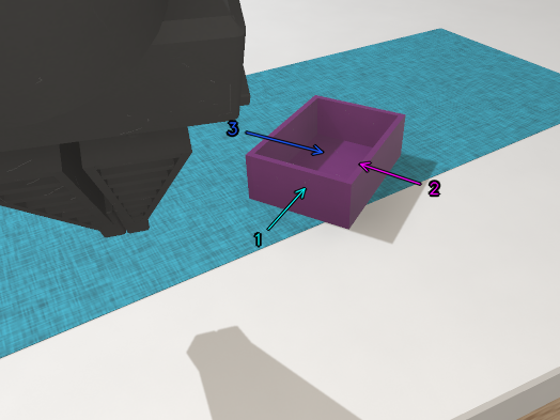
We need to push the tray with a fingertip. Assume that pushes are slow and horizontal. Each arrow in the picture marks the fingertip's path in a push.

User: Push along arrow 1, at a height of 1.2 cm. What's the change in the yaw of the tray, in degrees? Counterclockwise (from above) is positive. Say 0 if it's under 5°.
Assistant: 0
